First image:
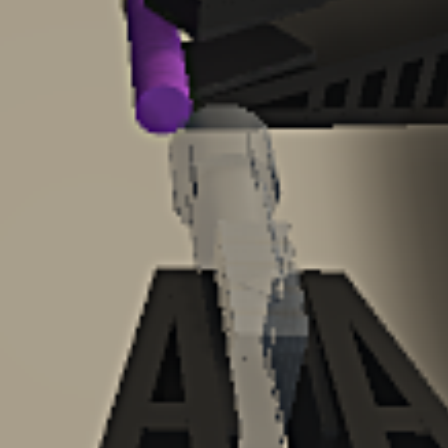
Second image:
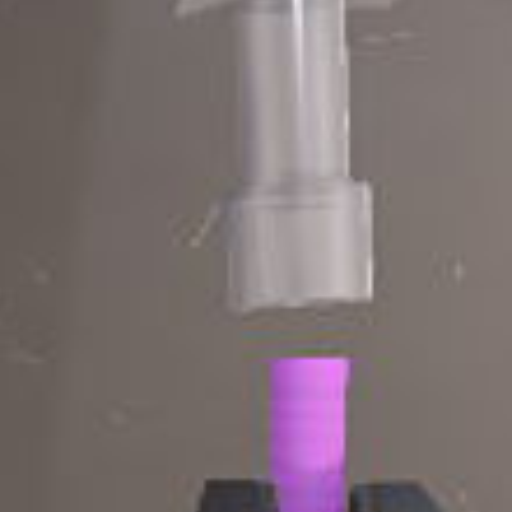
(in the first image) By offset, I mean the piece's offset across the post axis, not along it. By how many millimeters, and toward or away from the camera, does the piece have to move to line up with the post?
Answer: 3.7 mm toward the camera.
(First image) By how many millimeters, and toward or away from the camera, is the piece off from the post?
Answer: 3.7 mm away from the camera.
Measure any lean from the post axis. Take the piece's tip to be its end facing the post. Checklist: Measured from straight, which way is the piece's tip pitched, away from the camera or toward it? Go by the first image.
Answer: The tip is pitched 4° toward the camera.
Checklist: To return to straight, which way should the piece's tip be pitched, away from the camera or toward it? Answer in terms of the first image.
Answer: The tip should be pitched 4° away from the camera.
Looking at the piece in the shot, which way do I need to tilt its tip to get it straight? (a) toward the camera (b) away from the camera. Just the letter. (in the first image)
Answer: b
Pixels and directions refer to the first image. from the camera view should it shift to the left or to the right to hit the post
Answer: to the left
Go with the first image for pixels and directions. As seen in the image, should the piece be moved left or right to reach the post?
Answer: Left
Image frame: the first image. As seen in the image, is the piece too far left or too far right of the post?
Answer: Too far right
